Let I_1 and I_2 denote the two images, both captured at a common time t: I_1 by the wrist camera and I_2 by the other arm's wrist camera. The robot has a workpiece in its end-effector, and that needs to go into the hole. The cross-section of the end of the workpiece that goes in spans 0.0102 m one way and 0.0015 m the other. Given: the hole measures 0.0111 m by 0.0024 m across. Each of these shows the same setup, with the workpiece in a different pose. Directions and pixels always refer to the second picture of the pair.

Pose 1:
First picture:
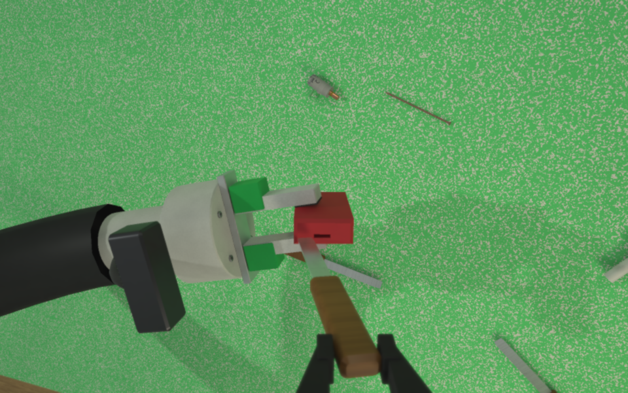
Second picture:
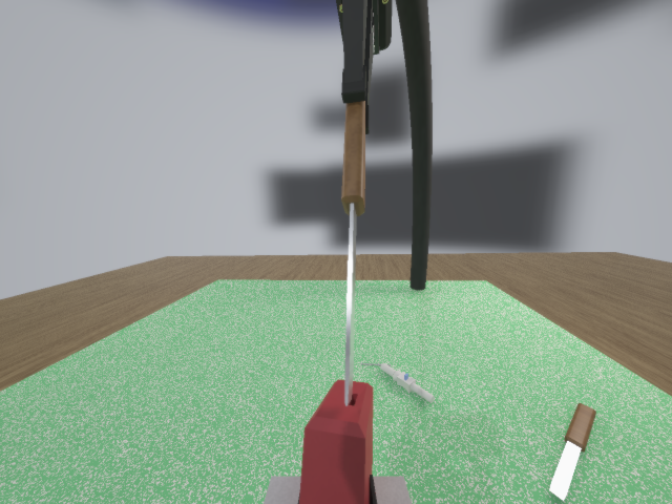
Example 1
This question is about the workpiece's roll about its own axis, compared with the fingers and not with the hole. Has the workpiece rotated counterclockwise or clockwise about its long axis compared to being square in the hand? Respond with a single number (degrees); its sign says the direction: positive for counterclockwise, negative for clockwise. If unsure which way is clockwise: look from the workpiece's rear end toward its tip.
0
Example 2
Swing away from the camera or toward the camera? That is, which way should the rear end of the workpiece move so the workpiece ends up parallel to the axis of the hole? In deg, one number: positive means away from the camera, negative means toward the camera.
-9
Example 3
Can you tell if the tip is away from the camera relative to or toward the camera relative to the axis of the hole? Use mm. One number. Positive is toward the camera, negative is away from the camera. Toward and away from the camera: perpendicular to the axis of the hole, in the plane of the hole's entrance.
11.6
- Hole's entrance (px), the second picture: (352, 398)

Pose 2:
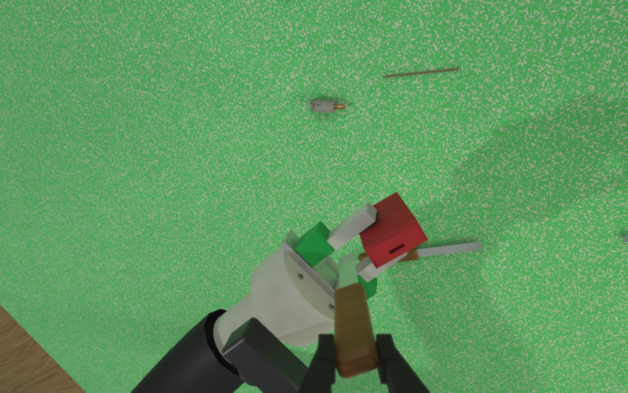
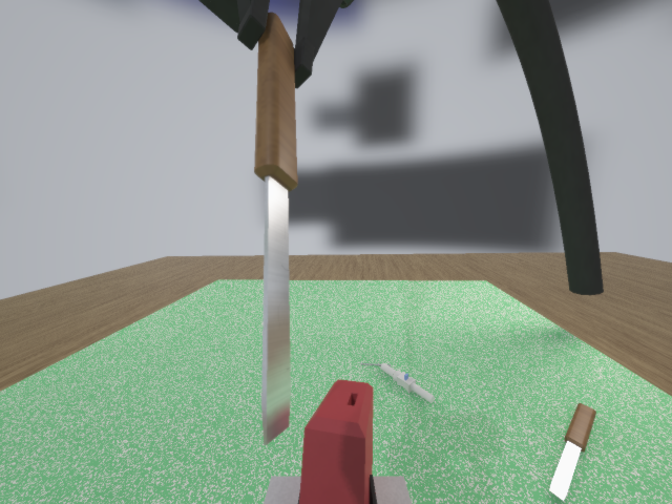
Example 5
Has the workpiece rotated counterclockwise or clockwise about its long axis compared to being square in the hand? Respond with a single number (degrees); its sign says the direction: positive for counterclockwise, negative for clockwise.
21
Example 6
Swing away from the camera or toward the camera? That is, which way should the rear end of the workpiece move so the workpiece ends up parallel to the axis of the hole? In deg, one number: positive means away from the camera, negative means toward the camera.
-3
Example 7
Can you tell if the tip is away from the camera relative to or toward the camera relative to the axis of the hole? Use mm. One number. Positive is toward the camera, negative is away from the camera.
26.8
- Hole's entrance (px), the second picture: (352, 398)

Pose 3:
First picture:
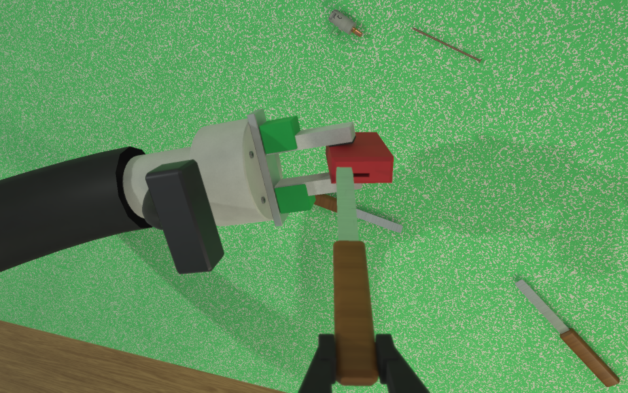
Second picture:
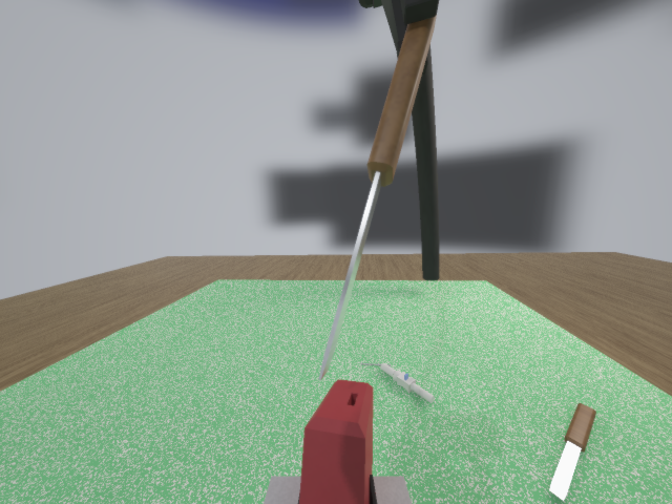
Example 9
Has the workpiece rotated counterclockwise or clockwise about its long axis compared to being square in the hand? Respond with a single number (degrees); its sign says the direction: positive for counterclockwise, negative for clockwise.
0
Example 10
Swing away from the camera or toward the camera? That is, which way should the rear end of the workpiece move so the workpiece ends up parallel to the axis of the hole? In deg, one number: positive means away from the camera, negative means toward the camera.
6
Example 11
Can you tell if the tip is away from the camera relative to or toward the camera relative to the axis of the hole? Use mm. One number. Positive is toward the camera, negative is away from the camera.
10.3
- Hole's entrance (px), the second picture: (352, 398)
